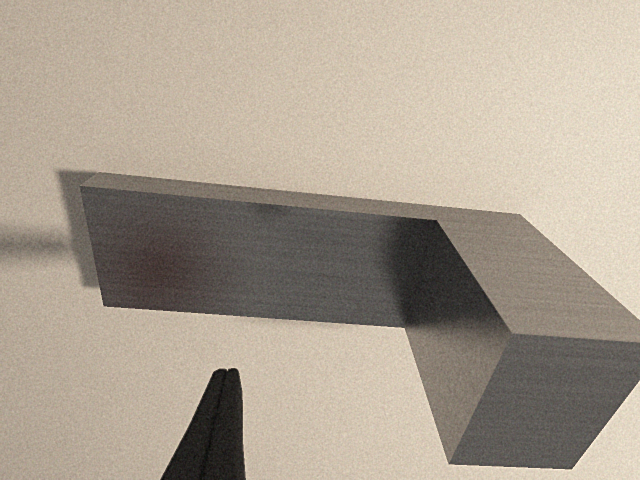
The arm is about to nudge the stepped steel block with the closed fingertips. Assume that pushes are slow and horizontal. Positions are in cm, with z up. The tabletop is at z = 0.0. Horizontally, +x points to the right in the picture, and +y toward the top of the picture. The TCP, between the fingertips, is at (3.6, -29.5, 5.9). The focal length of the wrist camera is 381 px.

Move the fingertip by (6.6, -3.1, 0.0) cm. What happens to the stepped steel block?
It slides, and turns counterclockwise by about 10° (seen from above).

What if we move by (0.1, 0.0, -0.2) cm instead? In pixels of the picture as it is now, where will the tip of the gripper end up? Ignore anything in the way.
(235, 370)

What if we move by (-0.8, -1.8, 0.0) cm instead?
(204, 429)

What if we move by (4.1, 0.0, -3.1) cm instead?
(384, 292)

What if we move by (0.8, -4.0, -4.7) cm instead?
(282, 353)

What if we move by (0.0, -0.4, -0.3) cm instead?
(233, 379)

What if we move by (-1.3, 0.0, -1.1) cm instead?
(186, 344)
